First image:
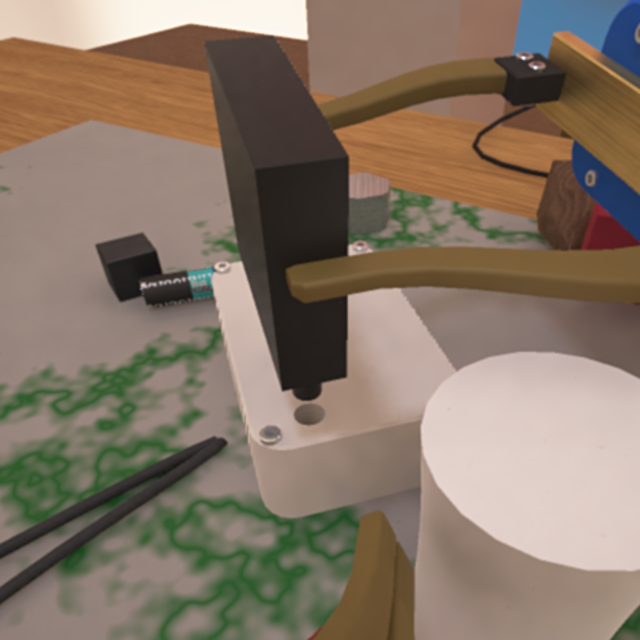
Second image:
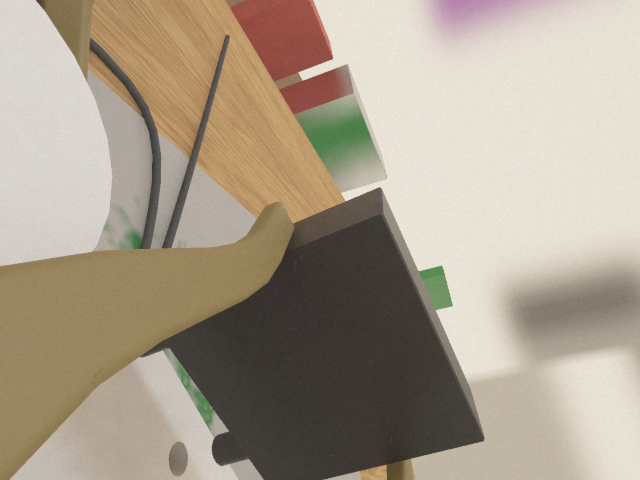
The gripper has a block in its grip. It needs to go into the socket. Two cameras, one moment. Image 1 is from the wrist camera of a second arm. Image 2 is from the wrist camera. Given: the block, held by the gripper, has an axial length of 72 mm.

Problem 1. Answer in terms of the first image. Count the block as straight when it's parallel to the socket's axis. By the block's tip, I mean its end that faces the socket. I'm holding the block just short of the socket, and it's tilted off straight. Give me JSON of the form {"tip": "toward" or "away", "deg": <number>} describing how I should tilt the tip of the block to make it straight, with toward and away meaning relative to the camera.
{"tip": "toward", "deg": 6}
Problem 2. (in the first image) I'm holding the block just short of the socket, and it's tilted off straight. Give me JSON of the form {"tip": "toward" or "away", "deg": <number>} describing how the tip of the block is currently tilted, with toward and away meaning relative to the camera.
{"tip": "away", "deg": 6}
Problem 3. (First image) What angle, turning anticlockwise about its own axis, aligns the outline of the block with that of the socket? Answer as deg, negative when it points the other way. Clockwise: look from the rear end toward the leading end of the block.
0
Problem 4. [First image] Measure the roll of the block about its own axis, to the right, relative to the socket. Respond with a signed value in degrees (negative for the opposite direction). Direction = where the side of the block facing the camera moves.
0
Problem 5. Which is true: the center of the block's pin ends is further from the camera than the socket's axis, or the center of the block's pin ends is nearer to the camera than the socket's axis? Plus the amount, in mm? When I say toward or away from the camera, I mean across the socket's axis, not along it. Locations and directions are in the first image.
0 mm
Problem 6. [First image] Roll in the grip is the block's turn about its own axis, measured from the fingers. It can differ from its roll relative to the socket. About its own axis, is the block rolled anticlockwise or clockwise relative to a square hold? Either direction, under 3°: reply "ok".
ok
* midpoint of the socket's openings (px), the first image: (293, 371)
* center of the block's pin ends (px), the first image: (290, 343)
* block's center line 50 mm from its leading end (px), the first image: (275, 190)
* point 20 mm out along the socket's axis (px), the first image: (288, 319)
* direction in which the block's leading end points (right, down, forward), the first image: [-0.02, 0.63, 0.78]
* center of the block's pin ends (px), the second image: (181, 399)
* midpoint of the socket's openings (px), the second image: (145, 407)
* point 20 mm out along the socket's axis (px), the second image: (208, 395)
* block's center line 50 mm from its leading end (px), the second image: (347, 345)
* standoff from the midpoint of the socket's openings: 12 mm
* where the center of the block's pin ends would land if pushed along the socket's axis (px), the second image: (145, 406)
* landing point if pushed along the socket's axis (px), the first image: (293, 372)
